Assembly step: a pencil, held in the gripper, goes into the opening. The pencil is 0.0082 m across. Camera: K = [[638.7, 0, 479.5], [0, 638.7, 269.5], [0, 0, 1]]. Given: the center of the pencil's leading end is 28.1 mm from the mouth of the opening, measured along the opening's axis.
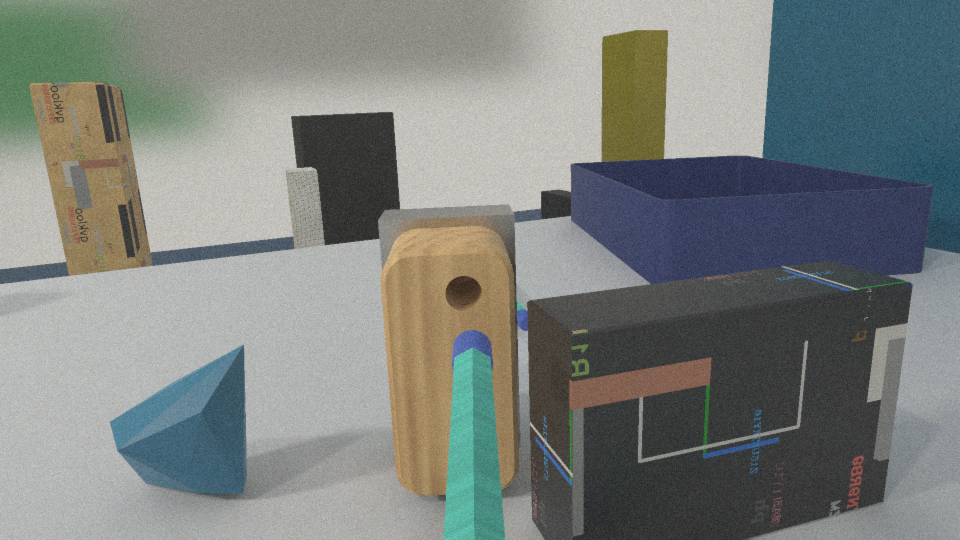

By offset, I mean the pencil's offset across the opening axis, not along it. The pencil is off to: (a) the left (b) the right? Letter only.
b
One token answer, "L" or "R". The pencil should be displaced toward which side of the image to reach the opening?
L
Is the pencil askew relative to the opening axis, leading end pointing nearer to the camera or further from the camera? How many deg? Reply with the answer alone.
nearer, 0.4 degrees
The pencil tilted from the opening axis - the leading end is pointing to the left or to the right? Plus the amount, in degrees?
right, 1.3 degrees
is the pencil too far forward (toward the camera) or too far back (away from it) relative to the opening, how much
too far back, 3 mm
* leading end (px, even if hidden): (472, 346)
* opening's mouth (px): (463, 293)
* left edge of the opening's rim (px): (445, 294)
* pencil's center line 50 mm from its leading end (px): (473, 483)
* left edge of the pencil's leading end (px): (457, 347)
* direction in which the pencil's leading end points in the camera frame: [-0.02, -0.26, 0.97]
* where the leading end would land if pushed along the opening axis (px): (469, 306)
